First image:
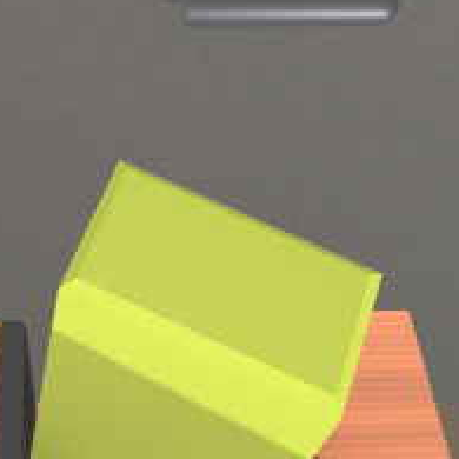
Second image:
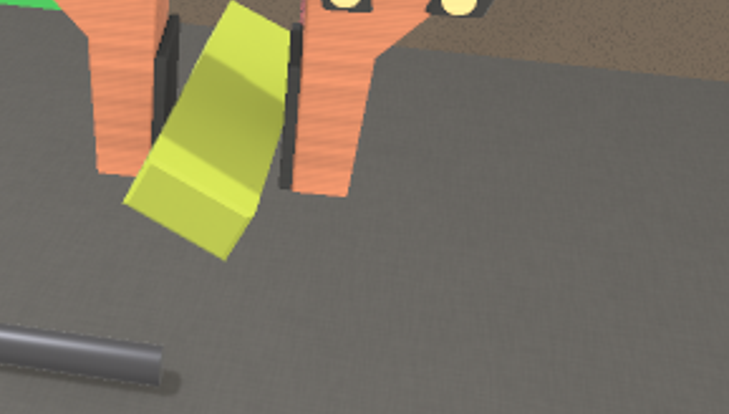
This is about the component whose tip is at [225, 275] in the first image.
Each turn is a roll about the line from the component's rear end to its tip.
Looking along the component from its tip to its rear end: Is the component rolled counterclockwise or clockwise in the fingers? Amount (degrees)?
clockwise, 25°

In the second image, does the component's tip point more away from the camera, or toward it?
toward
